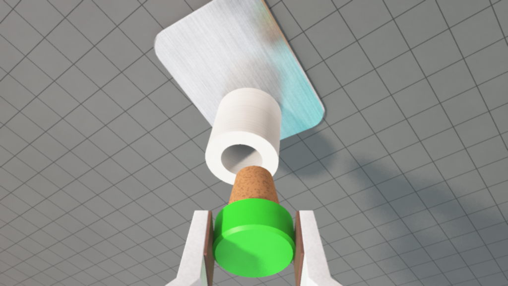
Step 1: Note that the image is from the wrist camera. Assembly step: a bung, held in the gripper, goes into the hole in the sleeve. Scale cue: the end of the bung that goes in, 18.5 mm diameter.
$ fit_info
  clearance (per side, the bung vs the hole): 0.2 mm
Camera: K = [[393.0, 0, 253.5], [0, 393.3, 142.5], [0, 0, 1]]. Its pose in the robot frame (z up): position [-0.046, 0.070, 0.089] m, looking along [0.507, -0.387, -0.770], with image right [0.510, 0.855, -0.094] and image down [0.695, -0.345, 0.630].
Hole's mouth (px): (241,160)
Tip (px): (253,179)
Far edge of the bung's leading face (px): (251,192)
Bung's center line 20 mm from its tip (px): (253,220)
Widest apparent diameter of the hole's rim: 42 px
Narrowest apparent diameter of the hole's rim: 31 px
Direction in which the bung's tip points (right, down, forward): [0.00, -0.61, 0.79]
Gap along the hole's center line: 25.4 mm
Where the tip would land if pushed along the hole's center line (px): (259,137)
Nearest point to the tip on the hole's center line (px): (234,203)
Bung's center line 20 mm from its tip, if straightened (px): (248,221)

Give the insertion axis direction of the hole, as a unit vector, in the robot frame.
[0.00, 0.00, -1.00]

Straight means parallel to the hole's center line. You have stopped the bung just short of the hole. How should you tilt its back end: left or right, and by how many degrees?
Left, 5°

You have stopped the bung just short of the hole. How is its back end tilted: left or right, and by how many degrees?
Right, 5°

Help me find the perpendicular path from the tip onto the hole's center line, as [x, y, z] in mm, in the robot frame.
[7.7, -13.8, 0.0]

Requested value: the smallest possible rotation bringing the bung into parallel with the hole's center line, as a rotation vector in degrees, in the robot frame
[5, -2, 0]

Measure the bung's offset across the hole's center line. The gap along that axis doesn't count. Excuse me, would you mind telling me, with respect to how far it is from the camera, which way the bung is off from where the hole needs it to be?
Too near the camera

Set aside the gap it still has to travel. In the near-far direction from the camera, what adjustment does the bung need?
Move it farther from the camera.

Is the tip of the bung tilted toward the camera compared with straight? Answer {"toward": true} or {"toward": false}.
{"toward": false}

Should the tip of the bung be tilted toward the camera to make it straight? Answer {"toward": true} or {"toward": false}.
{"toward": true}
